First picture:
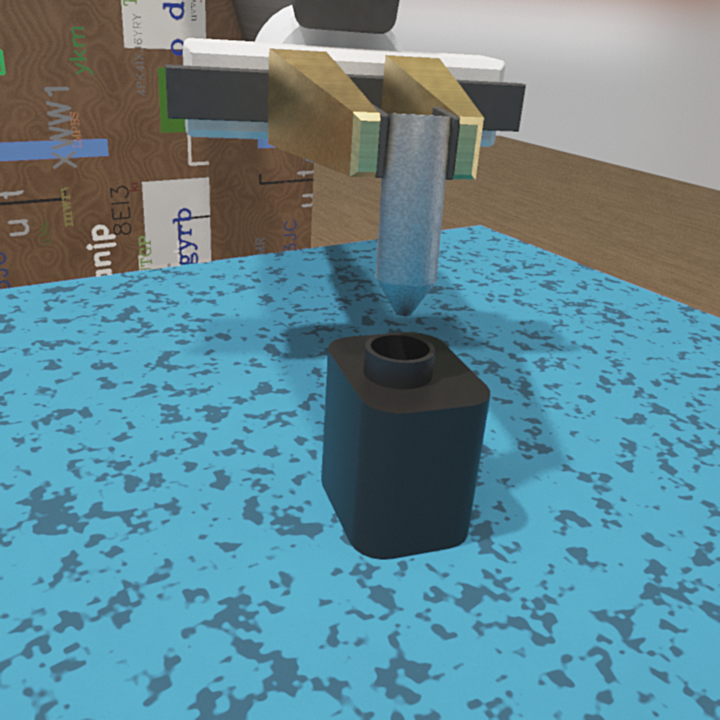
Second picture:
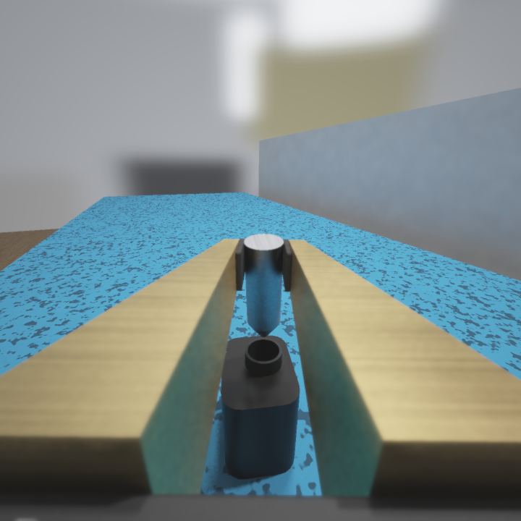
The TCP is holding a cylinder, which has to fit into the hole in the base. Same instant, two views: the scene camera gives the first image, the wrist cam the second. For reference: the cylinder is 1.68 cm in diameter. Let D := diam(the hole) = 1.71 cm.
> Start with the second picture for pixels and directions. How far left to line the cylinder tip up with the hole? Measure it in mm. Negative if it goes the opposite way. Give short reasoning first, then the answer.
Leading end at (263, 334), hole at (263, 349)
Gap along the axis ≈ 10.2 mm
Pushed straight in, it lands at (263, 349)
Its miss has a component of 0.0 px right
Scale that way ≈ 1.86 px/mm
Offset = 0.0 / 1.86 = 0.0 mm
Answer: 0.0
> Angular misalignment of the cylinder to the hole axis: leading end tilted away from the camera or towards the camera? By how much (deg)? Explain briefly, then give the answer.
Leading end at (263, 334)
50 mm back along its center line: (263, 247)
If it were straight, that would be at (265, 242)
The difference has a component of 4.3 px towards the camera
At about 0.69 px/mm, that's 4.3 / 0.69 = 6.2 mm
Its back end leans asin(6.2 / 50) = 7° that way, so its leading end points away from the camera
Answer: 7 degrees away
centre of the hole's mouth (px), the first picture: (400, 347)
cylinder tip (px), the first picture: (403, 314)
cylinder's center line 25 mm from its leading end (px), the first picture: (410, 224)
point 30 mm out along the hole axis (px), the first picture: (410, 245)
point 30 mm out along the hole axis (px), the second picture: (264, 300)
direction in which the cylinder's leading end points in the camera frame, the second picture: [0.00, 0.89, 0.47]
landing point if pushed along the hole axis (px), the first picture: (400, 347)
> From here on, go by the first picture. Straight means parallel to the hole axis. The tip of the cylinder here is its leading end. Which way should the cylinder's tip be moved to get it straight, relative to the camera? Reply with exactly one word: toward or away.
away
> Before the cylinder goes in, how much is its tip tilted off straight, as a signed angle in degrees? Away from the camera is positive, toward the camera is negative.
-7°
